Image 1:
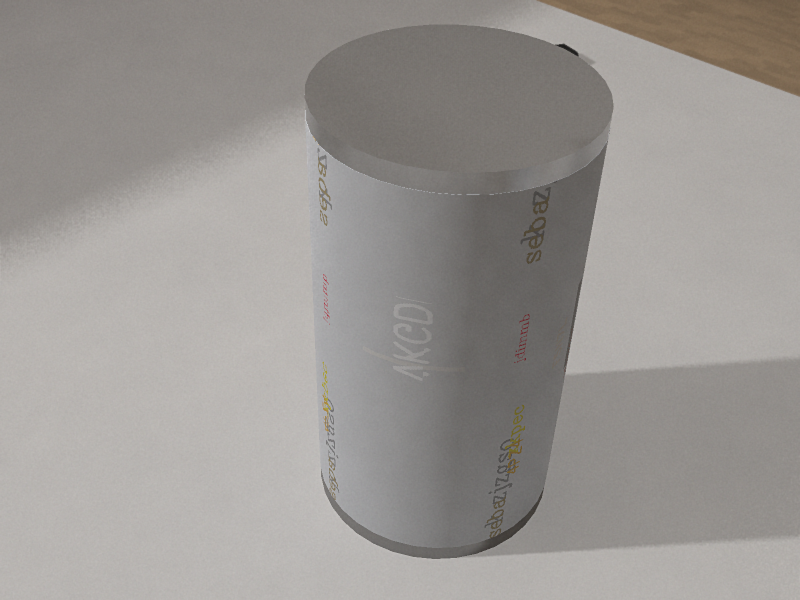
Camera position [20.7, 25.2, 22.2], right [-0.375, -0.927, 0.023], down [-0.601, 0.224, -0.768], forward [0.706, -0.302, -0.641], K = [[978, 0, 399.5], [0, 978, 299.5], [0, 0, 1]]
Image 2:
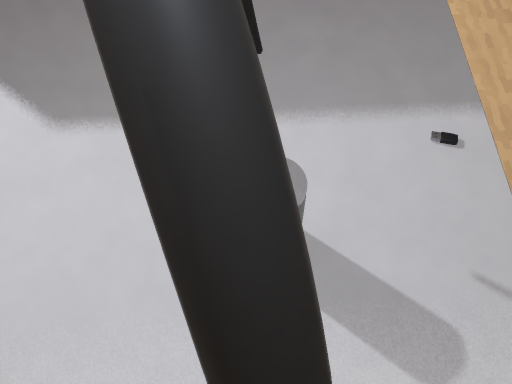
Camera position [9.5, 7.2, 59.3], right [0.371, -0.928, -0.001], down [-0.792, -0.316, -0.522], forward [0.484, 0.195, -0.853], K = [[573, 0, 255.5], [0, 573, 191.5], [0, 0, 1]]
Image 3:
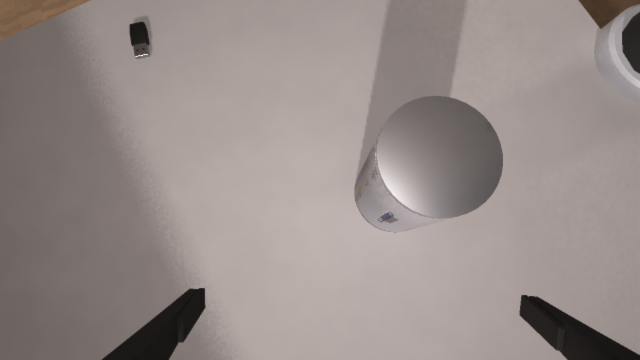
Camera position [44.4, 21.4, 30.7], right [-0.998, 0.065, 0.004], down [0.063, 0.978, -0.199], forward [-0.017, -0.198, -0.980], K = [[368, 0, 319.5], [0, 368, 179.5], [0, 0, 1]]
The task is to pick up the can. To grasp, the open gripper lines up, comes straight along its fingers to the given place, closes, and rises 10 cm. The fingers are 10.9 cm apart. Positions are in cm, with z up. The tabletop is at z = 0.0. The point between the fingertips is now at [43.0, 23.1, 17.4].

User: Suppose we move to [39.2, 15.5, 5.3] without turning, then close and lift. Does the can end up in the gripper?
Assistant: Yes

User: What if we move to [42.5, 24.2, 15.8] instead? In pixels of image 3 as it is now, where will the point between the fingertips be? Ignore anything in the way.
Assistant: [371, 324]

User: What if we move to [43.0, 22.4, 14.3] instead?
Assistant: [352, 275]

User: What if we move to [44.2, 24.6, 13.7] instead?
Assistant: [327, 328]

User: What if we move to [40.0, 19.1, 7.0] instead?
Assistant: [384, 213]
